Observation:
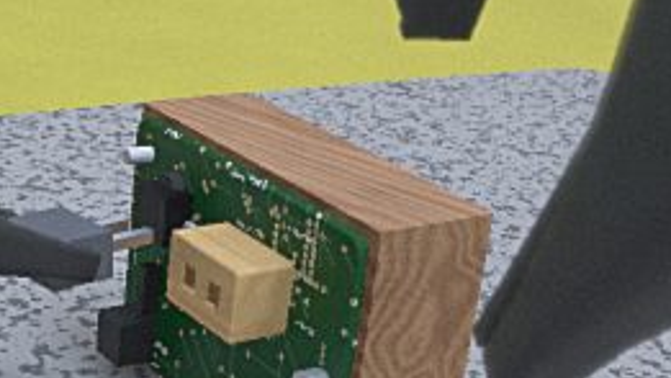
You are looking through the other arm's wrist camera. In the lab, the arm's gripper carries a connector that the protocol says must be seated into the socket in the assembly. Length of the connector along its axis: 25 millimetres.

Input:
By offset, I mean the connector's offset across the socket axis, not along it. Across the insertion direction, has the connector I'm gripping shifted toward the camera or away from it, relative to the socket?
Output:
It has shifted away from the camera.
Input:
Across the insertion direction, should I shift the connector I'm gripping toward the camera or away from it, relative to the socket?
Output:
I should shift it toward the camera.
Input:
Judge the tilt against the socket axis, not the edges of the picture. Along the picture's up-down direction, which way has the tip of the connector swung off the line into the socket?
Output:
Upward
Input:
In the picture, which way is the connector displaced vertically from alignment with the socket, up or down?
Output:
Up
